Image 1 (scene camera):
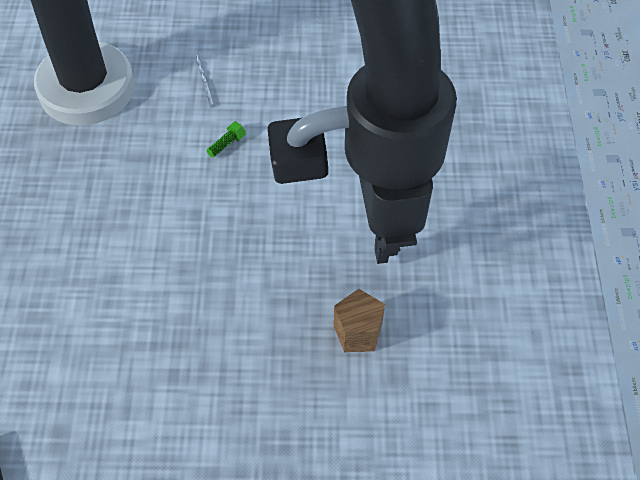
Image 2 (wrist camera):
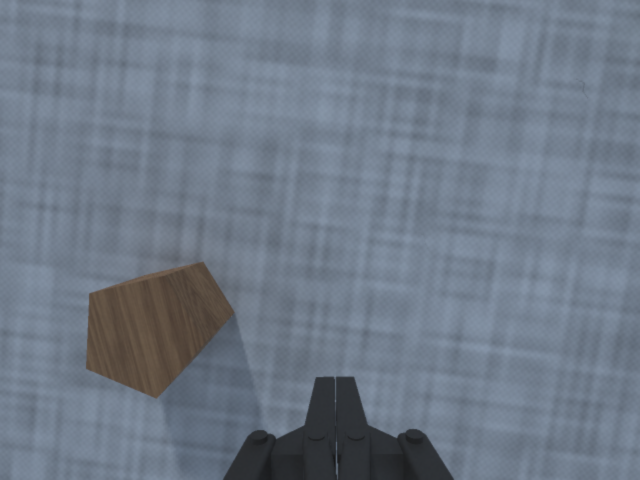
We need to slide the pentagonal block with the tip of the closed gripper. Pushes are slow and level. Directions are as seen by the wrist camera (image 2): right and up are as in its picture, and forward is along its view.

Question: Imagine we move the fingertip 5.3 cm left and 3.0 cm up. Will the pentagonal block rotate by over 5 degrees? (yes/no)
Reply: yes

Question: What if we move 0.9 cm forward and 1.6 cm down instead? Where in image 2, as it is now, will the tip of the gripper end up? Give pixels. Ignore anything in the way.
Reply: (334, 420)

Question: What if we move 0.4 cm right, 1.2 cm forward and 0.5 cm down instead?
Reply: (343, 388)

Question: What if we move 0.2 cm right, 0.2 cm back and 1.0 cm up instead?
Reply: (340, 364)

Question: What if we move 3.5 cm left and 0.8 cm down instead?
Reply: (242, 409)

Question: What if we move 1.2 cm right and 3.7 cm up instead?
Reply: (366, 290)
